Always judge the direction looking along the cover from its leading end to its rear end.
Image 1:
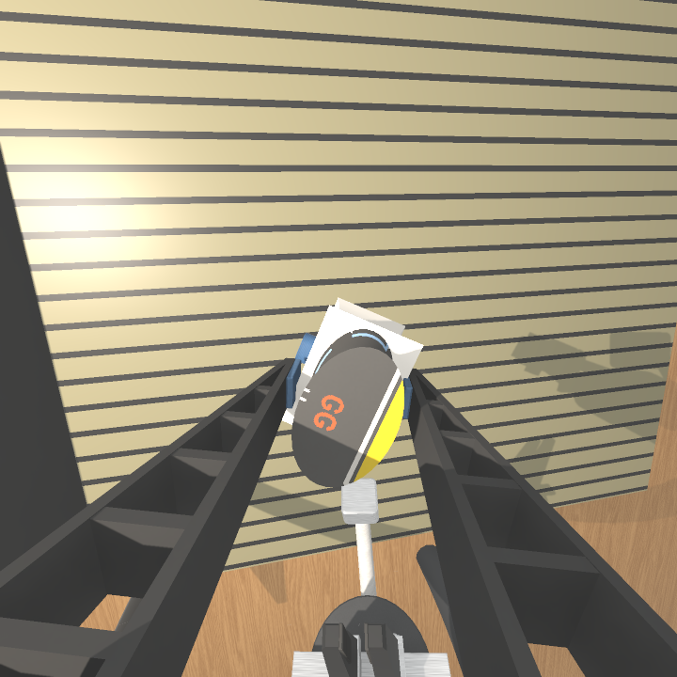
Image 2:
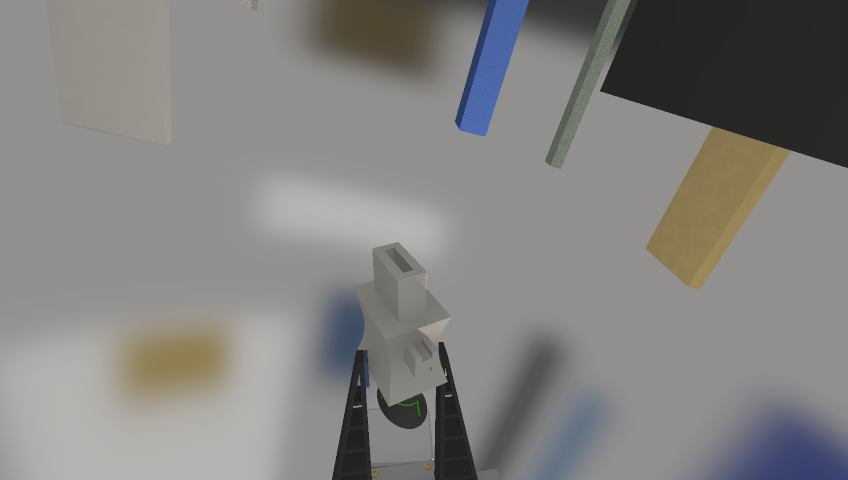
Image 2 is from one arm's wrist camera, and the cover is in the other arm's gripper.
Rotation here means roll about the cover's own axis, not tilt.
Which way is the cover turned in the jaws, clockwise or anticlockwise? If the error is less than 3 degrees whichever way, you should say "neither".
anticlockwise
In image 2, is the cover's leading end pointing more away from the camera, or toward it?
toward
